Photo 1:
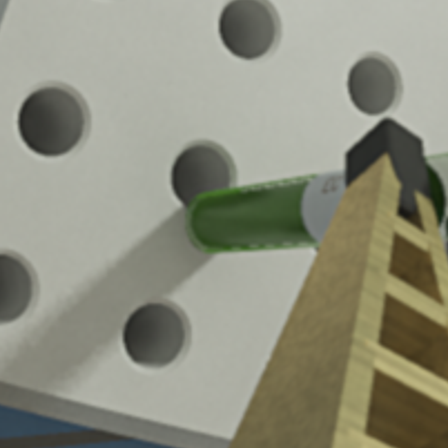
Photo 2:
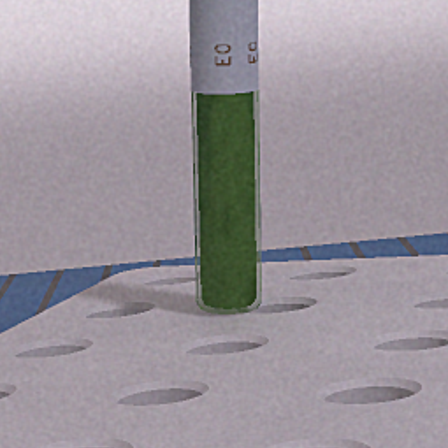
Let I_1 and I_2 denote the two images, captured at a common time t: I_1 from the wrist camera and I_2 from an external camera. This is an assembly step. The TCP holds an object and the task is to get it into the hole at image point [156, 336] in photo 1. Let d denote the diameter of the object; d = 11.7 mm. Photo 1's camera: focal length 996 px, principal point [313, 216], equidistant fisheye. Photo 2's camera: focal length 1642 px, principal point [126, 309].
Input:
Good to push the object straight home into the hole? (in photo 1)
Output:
Not yet. Swing the object's rear end 4.9° down in the image and 3.6° toward the camera, pivoting on its tip. Move the object 22.6 mm down in the image and 6.6 mm toward the camera. Then guide it straight in.
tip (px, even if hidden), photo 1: [209, 222]
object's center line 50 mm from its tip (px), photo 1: [378, 203]
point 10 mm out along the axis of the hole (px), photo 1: [177, 343]
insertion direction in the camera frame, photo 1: [-0.51, -0.01, 0.86]
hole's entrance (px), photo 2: [116, 309]
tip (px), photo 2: [229, 306]
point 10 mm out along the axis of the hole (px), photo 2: [111, 256]
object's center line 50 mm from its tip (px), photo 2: [223, 24]
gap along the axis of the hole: 0.7 mm
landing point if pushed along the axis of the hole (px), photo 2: [229, 310]
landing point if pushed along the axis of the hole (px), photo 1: [208, 222]

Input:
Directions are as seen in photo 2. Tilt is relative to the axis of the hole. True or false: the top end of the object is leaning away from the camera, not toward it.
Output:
False

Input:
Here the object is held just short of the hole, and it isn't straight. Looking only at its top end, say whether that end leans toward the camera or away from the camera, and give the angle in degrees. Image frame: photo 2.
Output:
Toward the camera, 4.6°
